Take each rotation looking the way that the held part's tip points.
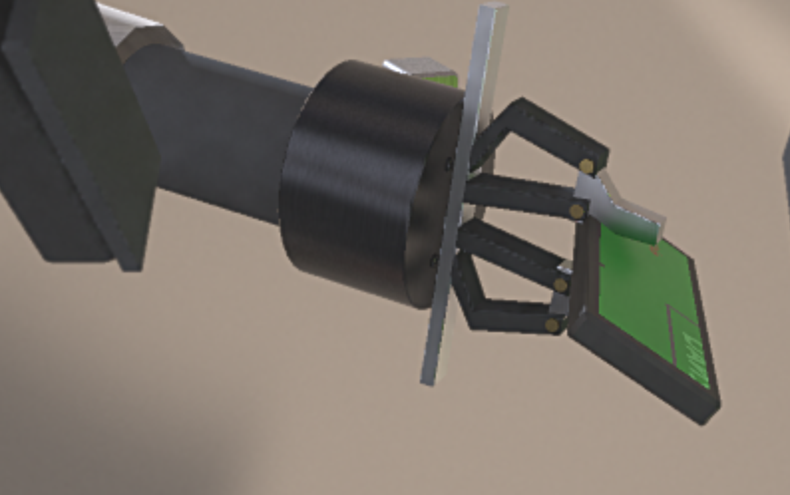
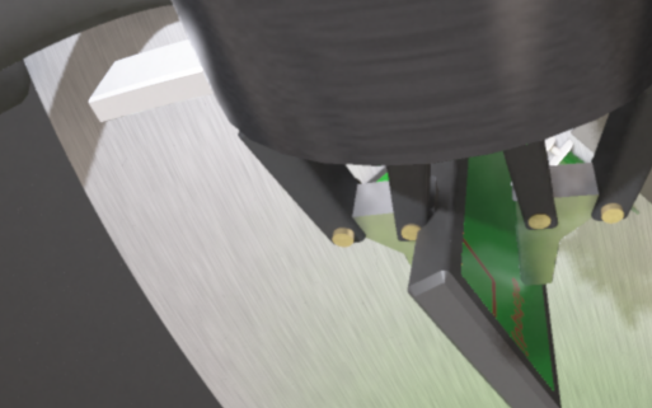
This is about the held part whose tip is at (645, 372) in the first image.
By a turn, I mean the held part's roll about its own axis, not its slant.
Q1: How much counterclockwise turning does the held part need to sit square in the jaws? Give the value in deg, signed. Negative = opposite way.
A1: -24
